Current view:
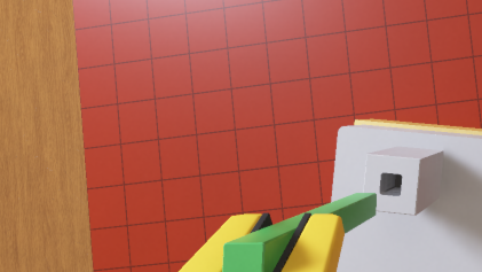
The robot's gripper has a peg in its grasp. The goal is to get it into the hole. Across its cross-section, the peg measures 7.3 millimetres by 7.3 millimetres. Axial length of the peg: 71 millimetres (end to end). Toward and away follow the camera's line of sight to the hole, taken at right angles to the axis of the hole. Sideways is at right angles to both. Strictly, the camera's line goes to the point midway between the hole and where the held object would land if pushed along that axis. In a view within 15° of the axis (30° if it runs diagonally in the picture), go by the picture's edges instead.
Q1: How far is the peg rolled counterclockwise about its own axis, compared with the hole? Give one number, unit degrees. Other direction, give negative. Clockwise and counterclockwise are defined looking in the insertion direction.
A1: 5
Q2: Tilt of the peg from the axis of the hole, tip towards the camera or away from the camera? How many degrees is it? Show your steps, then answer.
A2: Tip at [365, 204]
50 mm back along its center line: [296, 238]
If it were straight, that would be at [273, 249]
The difference has a component of 24.9 px towards the camera
At about 4.4 px/mm, that's 24.9 / 4.4 = 5.7 mm
Its back end leans asin(5.7 / 50) = 7° that way, so its tip points away from the camera
Answer: away, 7°
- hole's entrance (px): [390, 184]
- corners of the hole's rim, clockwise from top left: [381, 172], [402, 174], [400, 196], [379, 194]
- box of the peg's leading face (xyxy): [353, 192, 377, 215]
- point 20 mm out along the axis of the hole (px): [369, 194]
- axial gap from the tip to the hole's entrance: 24.9 mm
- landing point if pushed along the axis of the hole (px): [392, 191]
